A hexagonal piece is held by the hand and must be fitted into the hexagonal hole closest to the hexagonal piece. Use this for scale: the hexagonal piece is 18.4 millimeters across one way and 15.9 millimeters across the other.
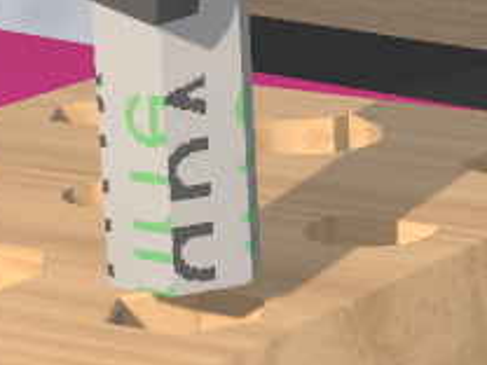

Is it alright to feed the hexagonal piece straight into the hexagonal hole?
Yes. It's lined up and straight, so push it straight in.

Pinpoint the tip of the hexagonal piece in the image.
[186, 272]

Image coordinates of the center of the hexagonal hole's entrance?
[188, 307]

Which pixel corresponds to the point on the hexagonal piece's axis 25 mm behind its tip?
[173, 55]

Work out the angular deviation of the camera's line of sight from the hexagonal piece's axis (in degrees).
74°

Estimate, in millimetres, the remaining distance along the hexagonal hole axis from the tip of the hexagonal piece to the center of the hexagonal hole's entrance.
4.2 mm

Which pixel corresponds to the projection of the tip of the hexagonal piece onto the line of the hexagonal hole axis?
[186, 272]

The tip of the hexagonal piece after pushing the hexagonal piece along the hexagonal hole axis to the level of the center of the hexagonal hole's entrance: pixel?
[188, 308]
